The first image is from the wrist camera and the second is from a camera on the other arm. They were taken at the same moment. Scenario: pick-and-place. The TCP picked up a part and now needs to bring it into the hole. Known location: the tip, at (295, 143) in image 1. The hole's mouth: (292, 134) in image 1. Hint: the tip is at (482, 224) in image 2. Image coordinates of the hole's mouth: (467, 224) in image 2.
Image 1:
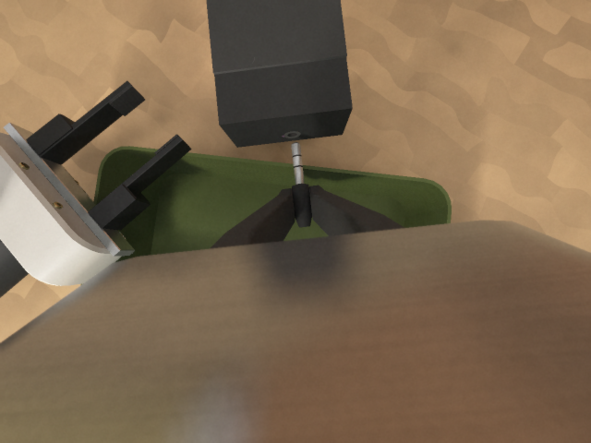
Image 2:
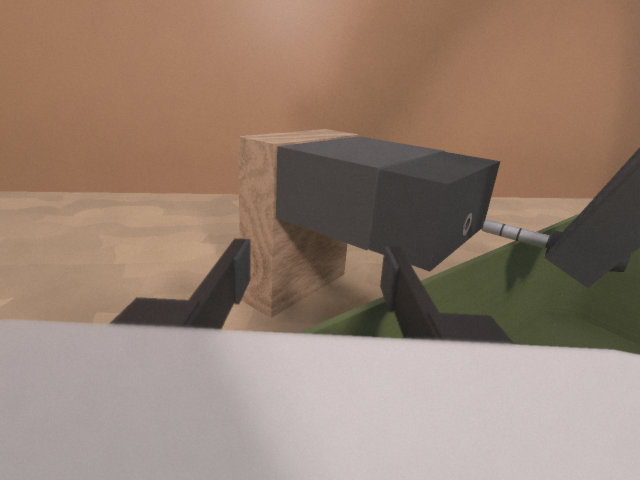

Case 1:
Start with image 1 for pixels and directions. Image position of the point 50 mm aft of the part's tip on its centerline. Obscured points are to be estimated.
(303, 214)
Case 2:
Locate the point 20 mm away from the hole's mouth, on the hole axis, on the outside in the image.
(295, 162)
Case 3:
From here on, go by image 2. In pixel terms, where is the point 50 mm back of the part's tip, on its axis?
(601, 256)
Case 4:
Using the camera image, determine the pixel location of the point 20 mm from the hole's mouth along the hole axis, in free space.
(509, 235)
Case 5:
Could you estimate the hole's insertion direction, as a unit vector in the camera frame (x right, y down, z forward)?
[-0.78, -0.29, 0.55]
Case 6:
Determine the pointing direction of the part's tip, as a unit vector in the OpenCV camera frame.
[-0.78, -0.29, 0.55]
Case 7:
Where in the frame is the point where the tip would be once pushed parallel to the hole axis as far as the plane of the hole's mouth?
(469, 221)
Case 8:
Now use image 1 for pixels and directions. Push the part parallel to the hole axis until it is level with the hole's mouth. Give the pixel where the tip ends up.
(294, 133)
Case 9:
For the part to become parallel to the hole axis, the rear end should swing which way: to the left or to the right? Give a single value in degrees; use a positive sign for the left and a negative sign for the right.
0.0
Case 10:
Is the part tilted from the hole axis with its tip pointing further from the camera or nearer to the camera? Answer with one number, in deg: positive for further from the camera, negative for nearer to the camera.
0.0
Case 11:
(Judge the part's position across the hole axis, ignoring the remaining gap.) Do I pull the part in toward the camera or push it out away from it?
Push it out away from the camera, 1 mm.
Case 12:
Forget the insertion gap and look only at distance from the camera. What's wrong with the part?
Too close to the camera.
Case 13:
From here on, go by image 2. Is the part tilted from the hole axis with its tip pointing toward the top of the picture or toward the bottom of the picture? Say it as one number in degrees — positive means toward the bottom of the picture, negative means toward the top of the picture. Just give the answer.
0.0
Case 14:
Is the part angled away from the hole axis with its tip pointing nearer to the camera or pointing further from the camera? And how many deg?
0.0°
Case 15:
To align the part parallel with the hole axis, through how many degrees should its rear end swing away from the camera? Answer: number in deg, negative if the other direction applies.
0.0
